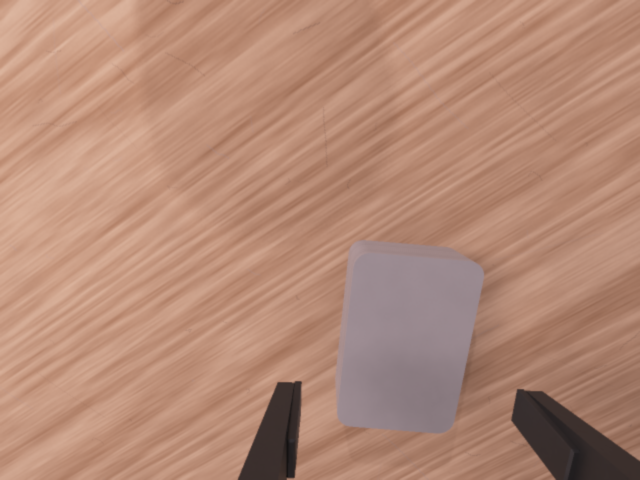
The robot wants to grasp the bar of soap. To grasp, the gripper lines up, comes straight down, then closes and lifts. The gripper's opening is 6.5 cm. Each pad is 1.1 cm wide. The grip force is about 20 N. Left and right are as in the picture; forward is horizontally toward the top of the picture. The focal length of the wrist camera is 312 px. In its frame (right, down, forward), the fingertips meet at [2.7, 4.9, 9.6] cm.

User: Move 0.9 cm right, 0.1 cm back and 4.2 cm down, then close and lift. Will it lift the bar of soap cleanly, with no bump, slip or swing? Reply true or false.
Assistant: true
